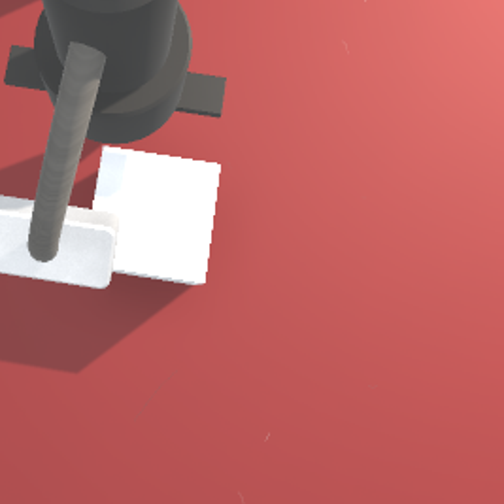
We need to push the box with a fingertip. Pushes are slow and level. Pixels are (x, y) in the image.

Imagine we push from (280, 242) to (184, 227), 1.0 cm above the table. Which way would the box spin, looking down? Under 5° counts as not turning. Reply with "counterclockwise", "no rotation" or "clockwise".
no rotation
